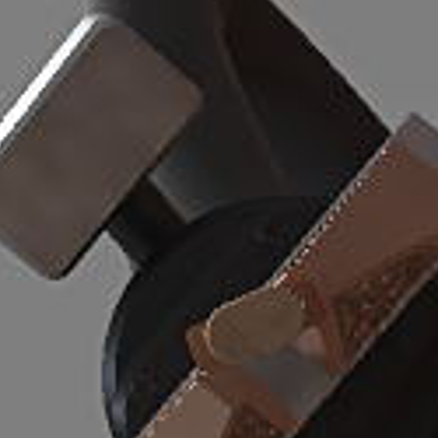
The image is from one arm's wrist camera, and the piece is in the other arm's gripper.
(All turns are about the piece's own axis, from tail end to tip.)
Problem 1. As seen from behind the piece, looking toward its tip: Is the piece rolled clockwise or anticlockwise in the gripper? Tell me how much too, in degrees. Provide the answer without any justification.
27 degrees anticlockwise
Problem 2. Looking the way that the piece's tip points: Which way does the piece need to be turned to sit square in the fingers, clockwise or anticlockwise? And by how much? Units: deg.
27 degrees clockwise
